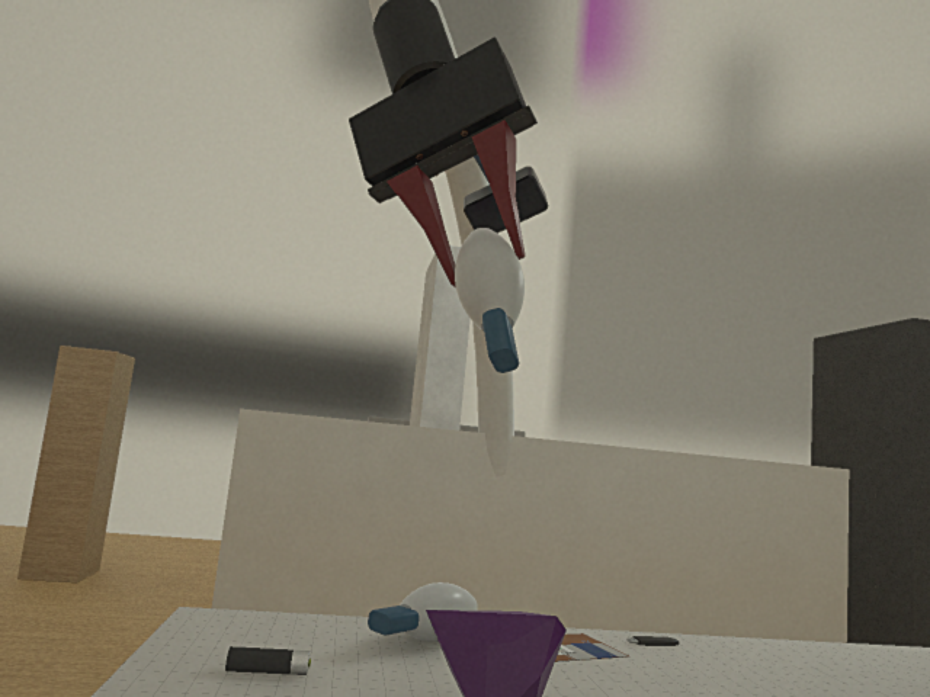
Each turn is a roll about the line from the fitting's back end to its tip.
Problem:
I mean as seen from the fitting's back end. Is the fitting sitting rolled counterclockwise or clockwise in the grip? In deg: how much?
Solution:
counterclockwise, 8.5°
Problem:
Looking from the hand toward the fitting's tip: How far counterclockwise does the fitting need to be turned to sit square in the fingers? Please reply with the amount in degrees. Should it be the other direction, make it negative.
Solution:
-8.5
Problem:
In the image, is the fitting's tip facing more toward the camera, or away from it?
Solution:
toward
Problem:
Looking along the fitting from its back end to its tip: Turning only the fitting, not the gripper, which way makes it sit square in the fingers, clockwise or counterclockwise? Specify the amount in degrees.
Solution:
clockwise, 8.5°
